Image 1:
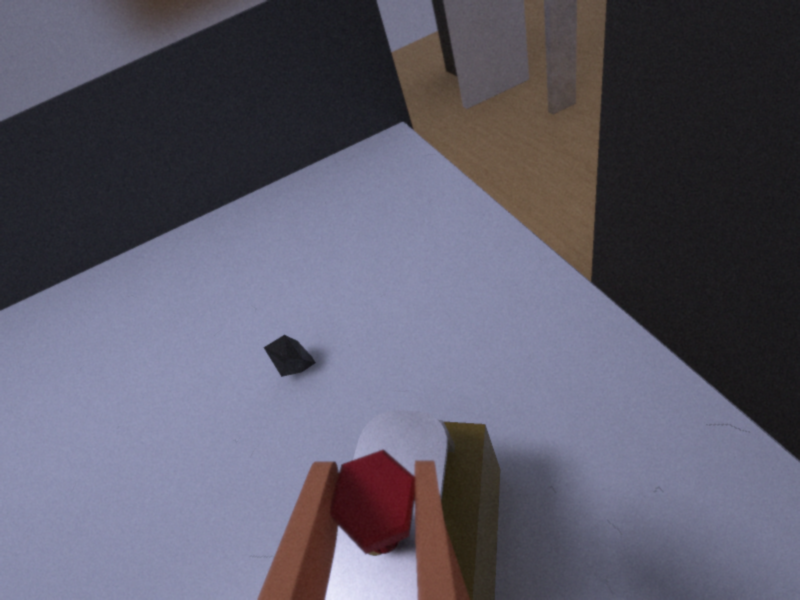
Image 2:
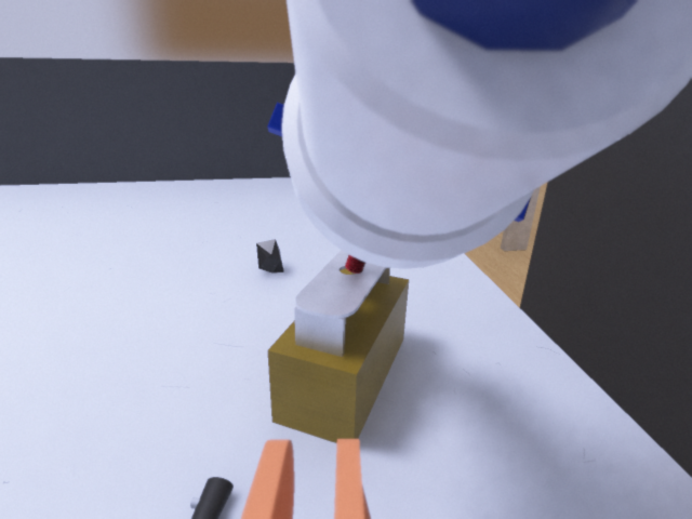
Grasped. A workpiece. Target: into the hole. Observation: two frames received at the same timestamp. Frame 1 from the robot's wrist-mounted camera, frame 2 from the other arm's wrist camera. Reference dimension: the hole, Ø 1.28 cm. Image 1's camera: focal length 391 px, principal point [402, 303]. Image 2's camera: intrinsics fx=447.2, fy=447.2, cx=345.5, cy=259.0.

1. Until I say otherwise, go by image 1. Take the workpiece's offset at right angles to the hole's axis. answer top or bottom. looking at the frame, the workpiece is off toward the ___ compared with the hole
bottom
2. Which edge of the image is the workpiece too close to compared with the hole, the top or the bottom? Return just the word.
bottom
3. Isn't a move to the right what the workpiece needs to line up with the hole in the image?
No
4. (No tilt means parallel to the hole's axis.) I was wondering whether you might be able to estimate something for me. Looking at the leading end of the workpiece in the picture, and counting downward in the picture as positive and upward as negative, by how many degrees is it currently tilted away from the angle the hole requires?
-3.5°
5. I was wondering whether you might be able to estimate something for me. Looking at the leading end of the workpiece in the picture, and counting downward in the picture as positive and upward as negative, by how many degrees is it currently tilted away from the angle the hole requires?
-3.5°
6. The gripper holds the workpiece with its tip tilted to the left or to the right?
The tip is tilted to the left.
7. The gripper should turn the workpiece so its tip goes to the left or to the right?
So the tip goes to the right.
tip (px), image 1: [383, 533]
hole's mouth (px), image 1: [376, 533]
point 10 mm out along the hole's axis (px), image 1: [365, 525]
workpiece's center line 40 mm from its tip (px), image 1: [375, 501]
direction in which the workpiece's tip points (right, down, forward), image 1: [0.01, 0.64, 0.77]
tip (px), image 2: [353, 268]
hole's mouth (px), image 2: [349, 270]
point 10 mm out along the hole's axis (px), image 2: [349, 255]
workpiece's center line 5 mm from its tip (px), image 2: [356, 261]
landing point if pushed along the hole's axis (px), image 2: [353, 270]
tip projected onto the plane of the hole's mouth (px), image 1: [385, 534]
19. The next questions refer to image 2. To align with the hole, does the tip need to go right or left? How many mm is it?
left, 2.8 mm
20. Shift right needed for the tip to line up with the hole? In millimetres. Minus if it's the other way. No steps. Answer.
-2.8
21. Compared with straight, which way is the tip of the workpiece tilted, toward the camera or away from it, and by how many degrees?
Away from the camera, 5.8°
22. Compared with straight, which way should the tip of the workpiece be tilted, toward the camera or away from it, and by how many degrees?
Toward the camera, 5.8°
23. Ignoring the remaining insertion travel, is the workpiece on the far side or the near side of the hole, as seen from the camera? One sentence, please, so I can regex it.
It is on the near side.
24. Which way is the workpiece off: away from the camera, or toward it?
toward
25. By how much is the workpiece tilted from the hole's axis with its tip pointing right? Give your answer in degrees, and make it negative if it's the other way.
-16.0
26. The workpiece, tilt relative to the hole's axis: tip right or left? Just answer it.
left
